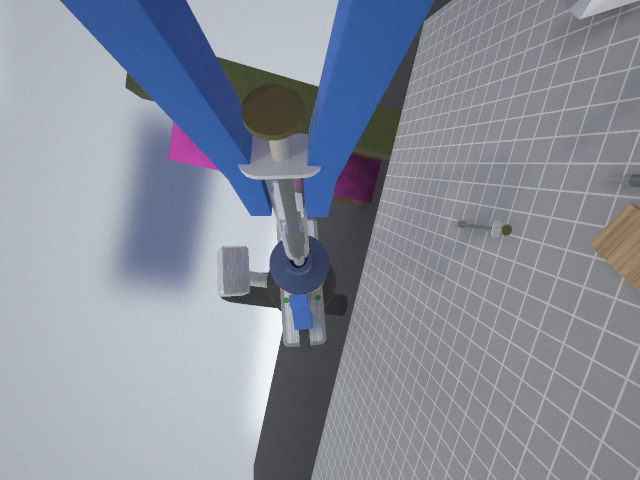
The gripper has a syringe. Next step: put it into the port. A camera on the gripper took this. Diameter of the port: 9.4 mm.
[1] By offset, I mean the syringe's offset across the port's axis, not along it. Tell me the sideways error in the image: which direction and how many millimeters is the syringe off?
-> Right, 1.1 mm
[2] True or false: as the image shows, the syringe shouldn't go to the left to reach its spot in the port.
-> False
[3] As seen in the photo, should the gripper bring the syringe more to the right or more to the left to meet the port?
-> It should bring it more to the left.
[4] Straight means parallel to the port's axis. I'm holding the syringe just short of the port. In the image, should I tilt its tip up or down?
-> Up
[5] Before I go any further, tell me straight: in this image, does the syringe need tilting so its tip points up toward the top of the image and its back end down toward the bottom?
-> Yes
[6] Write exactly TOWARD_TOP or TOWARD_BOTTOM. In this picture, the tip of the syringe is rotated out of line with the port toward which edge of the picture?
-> TOWARD_BOTTOM
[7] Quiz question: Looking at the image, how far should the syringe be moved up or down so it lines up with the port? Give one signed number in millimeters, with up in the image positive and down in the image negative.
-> +4.1 mm
